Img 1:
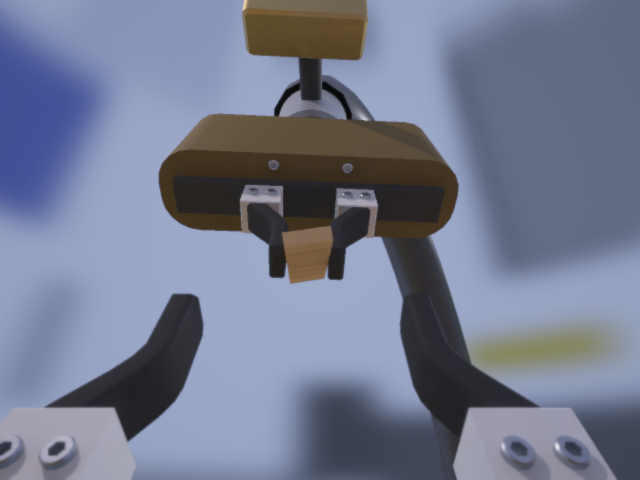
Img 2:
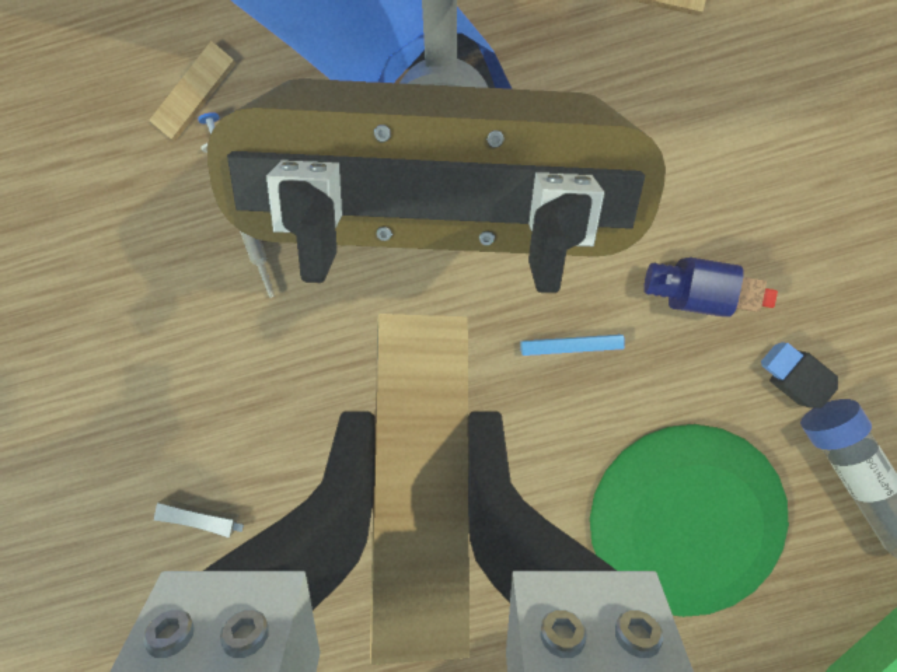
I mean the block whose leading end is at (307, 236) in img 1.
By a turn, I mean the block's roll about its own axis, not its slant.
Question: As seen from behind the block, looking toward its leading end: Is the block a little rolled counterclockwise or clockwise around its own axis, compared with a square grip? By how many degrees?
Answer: clockwise, 11°
